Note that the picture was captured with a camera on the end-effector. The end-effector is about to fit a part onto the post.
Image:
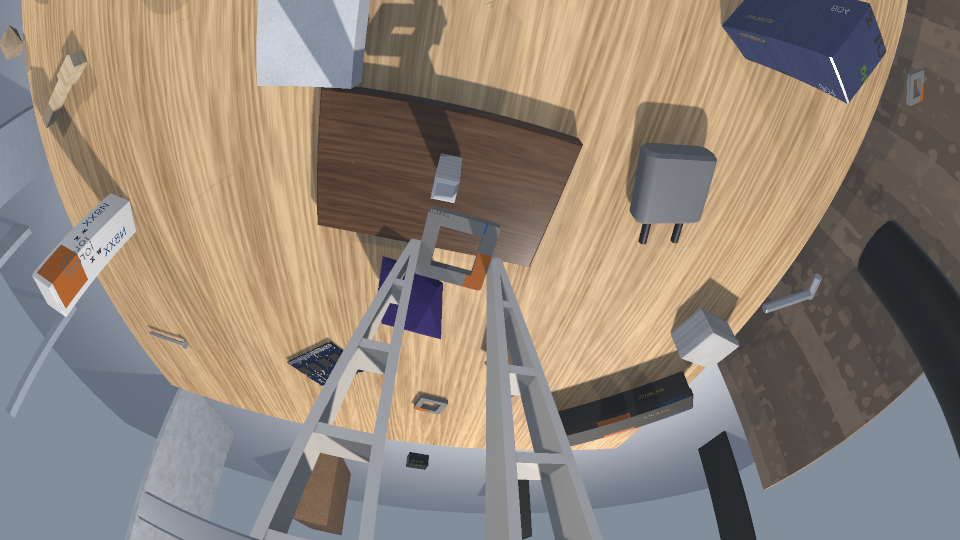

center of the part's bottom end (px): (456, 246)
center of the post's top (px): (444, 191)
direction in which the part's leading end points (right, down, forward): [0.02, -0.42, 0.91]
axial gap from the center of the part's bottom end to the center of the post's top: 0.0142 m
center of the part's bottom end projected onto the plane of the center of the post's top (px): (458, 223)
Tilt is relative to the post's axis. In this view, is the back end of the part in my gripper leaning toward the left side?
Yes
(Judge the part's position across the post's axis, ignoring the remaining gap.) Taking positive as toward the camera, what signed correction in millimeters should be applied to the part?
+12.6 mm
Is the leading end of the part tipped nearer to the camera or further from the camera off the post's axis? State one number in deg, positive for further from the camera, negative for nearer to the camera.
16
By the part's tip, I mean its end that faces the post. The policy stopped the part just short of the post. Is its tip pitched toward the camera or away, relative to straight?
Its tip is pitched away from the camera.
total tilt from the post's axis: 16°
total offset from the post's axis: 0.0142 m
